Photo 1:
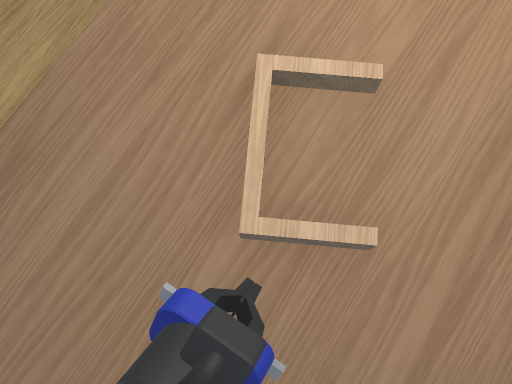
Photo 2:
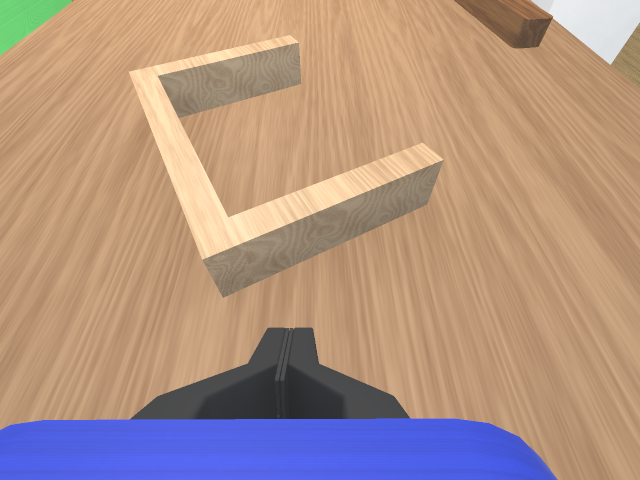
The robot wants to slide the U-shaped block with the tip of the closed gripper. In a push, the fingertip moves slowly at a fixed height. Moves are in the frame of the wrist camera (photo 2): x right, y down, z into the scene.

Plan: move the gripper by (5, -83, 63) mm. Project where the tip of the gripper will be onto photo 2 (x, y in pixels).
(312, 151)

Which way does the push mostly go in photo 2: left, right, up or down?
up

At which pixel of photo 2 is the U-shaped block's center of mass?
(235, 141)

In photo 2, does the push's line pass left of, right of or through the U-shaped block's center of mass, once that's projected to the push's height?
Right of it

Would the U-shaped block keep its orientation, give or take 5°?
No

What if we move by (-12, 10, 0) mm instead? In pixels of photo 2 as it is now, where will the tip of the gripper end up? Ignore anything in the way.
(252, 393)

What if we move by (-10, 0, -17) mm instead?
(246, 385)

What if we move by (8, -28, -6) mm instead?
(316, 275)
